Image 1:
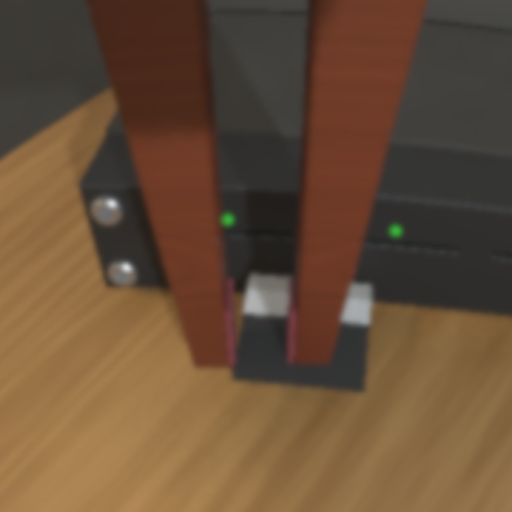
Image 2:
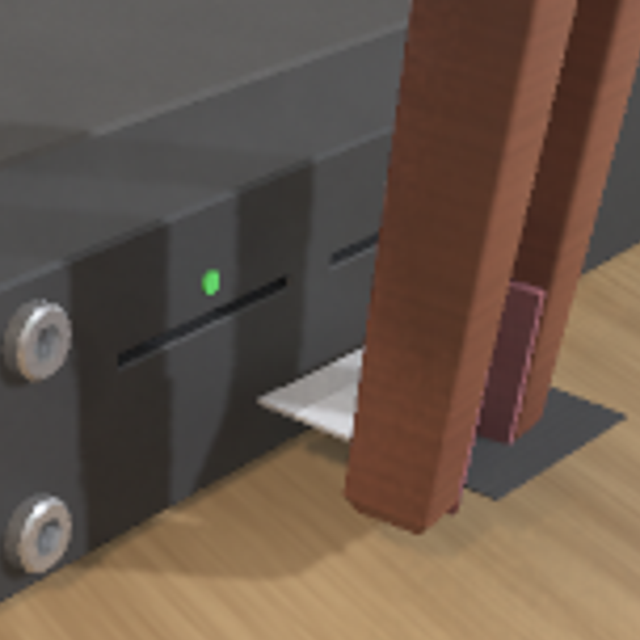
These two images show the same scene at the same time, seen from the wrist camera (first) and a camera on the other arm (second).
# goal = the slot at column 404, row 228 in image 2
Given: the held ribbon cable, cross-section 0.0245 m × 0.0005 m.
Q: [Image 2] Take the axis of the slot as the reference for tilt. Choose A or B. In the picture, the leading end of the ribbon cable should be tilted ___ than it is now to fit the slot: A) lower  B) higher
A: A
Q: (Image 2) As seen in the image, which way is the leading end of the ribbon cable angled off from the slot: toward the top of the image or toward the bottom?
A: top
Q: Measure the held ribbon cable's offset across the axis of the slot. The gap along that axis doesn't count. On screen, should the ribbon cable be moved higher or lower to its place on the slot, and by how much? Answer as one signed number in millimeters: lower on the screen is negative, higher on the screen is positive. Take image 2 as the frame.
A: +14.7 mm
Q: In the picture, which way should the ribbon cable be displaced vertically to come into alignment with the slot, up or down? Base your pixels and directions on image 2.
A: Up
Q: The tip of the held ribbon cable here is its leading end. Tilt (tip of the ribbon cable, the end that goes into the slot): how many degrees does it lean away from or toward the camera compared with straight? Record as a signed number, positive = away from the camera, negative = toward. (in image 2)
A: -2°
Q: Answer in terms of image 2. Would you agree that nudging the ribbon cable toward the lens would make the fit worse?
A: Yes
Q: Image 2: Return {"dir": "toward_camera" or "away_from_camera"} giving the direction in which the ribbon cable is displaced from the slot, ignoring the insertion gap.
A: {"dir": "toward_camera"}
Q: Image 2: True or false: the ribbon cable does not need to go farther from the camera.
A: False
